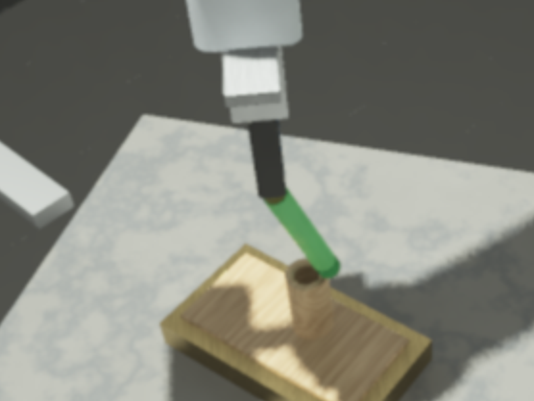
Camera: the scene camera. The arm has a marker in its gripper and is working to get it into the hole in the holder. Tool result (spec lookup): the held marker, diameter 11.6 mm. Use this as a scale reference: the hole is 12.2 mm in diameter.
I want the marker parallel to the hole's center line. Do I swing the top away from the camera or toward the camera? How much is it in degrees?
away, 12°
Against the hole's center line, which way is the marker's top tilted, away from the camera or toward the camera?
toward
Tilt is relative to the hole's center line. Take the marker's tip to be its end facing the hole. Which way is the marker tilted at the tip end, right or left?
Right
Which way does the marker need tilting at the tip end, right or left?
Left
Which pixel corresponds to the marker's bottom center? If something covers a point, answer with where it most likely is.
x=330, y=268
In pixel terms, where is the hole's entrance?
x=306, y=273
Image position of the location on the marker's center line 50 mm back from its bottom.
x=293, y=218
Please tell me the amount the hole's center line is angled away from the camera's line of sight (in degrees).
42°
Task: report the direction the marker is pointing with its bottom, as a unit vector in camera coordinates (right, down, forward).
[0.22, 0.51, 0.83]
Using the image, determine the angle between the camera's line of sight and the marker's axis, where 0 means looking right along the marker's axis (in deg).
33°
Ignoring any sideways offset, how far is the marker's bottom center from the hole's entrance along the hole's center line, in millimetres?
1.8 mm
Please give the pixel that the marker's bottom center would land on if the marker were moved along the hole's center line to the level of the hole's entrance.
x=330, y=271
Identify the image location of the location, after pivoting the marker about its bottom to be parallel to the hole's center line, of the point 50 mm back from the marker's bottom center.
x=322, y=194
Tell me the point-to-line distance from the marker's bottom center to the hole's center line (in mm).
11.6 mm
